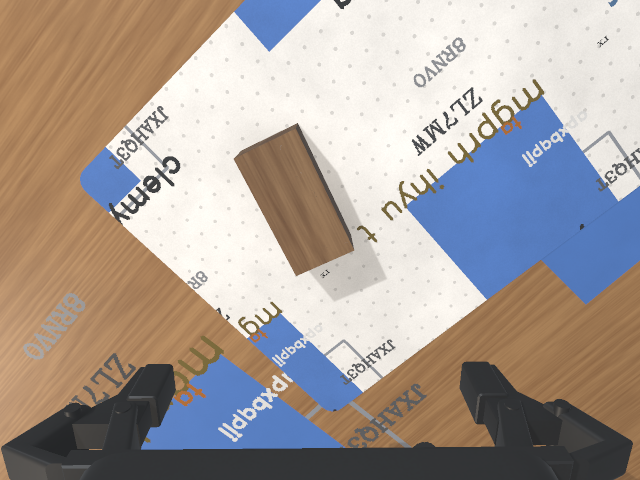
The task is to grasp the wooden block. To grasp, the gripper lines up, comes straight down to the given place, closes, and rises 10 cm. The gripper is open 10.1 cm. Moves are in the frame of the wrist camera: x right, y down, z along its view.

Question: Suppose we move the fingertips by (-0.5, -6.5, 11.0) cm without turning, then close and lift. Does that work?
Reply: Yes

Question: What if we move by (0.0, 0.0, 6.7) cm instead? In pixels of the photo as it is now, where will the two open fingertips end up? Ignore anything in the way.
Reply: (215, 338) and (420, 337)

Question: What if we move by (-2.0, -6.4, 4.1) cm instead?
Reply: (158, 204) and (388, 203)

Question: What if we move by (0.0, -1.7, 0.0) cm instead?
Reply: (174, 329) and (460, 327)

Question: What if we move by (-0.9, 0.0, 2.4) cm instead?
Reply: (169, 360) and (419, 359)
